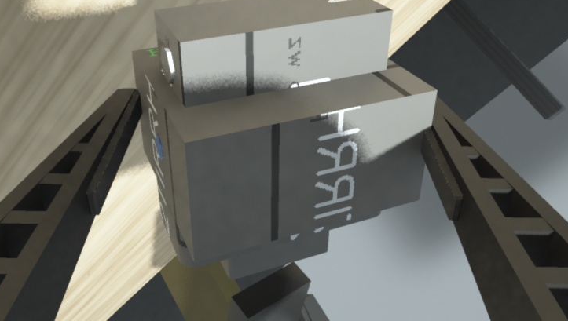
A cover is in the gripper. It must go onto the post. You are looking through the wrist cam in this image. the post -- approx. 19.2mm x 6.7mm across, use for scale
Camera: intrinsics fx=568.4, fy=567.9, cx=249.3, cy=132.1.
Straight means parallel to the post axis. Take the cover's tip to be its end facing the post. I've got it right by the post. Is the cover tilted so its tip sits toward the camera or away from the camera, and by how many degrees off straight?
Tip toward the camera, 9°

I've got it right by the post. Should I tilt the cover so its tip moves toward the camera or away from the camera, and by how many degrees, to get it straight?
Tip away from the camera, 9°

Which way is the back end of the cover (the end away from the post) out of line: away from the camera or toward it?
Away from the camera

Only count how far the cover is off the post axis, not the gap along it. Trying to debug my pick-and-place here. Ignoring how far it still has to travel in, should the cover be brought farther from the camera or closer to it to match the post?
Closer

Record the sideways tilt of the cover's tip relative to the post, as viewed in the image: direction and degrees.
Right, 9°

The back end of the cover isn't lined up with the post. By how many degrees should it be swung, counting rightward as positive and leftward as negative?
+9°

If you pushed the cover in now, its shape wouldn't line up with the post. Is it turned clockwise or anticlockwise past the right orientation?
It's turned clockwise past it.

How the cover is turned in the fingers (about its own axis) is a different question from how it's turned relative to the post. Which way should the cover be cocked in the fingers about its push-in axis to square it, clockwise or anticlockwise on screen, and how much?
clockwise, 24°

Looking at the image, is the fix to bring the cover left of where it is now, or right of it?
The fix is to bring it right.

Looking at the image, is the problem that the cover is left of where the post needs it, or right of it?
It's left of it.
